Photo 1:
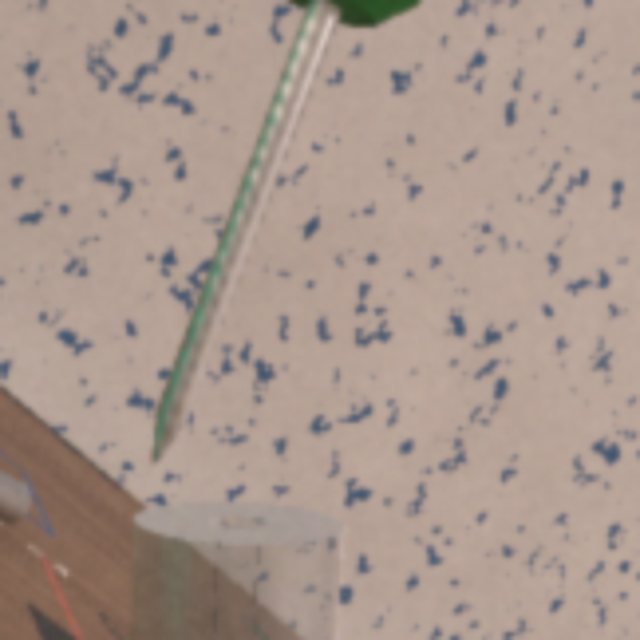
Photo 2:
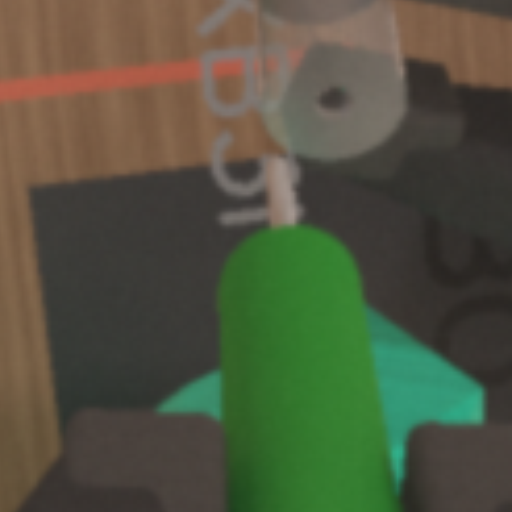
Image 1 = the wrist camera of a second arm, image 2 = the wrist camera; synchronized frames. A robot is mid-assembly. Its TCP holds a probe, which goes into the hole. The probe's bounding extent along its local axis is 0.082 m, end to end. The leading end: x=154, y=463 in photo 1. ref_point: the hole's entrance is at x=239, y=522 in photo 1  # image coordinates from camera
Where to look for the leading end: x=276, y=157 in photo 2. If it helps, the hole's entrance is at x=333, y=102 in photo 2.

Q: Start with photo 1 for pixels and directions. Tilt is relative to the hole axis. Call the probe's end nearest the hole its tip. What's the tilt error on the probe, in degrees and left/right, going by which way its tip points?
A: 19° left

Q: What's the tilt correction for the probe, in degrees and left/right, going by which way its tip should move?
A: 19° right

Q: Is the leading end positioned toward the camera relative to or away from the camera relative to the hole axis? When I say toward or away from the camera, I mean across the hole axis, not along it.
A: away

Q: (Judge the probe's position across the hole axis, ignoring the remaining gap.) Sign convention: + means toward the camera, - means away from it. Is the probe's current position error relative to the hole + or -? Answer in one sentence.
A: The error is -.

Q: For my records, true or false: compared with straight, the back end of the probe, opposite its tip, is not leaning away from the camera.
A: False

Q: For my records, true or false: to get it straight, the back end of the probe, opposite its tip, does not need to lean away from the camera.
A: True

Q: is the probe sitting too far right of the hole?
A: no

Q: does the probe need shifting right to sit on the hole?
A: yes
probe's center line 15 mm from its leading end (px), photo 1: x=241, y=229
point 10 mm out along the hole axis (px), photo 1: x=248, y=355
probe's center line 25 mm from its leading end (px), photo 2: x=286, y=262
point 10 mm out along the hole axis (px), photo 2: x=342, y=177
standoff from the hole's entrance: 3 mm
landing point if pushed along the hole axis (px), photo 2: x=274, y=137
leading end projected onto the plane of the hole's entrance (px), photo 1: x=152, y=508

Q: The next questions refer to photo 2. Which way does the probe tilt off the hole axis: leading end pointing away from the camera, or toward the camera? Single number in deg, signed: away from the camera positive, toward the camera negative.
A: 21

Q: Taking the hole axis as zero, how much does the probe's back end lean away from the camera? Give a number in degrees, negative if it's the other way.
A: -21

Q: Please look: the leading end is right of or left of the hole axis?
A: left
